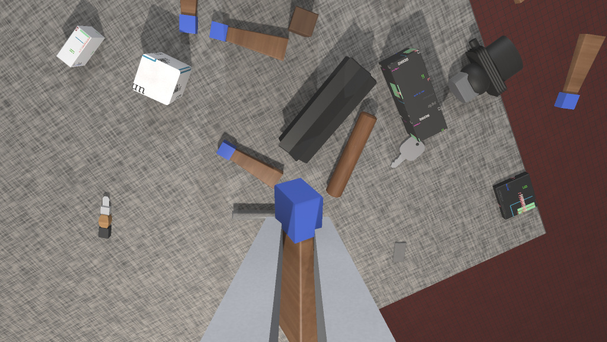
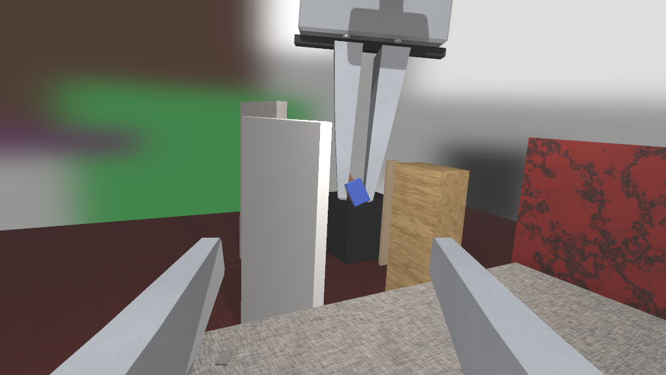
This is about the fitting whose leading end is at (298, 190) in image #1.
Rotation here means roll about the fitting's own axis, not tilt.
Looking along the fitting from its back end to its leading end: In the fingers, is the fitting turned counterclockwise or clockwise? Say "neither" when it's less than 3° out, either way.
clockwise
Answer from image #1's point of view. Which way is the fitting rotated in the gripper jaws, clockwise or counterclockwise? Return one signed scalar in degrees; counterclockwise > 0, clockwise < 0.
+29
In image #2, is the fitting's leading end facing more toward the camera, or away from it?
toward
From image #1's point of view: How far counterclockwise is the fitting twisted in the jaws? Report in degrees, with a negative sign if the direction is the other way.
+29
